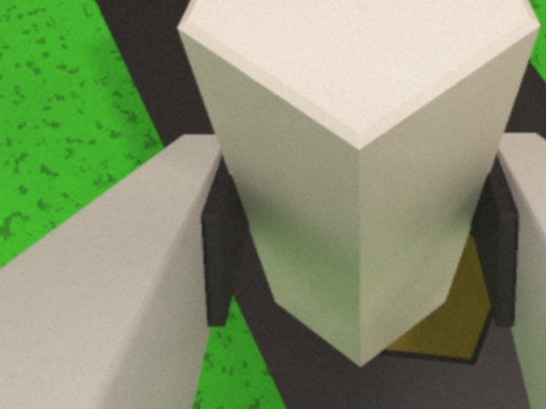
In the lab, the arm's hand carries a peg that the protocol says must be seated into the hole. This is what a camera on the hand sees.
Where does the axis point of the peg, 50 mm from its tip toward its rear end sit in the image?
(359, 134)
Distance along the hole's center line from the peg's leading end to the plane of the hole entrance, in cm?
Can't tell exactly from nearly end-on: about 0.30 to 1.80 cm. A side view would settle it.
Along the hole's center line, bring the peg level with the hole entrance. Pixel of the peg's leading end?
(370, 292)
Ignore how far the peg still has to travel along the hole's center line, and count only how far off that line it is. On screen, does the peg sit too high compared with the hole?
No
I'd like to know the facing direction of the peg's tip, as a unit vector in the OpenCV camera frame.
[0.02, 0.51, 0.86]
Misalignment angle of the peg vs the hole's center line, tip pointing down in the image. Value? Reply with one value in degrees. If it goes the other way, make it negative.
2
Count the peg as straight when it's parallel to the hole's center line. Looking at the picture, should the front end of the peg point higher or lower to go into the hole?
higher
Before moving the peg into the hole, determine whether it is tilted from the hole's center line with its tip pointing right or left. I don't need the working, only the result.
left
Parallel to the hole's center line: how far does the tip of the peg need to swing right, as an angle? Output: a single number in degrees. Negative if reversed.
8
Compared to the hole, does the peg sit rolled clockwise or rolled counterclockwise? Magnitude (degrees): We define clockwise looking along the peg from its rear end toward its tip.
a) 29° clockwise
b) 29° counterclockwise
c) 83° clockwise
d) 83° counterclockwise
a
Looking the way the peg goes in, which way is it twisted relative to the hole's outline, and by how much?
Clockwise, 29°
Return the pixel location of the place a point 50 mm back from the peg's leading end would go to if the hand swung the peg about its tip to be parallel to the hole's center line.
(285, 153)
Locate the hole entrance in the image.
(424, 281)
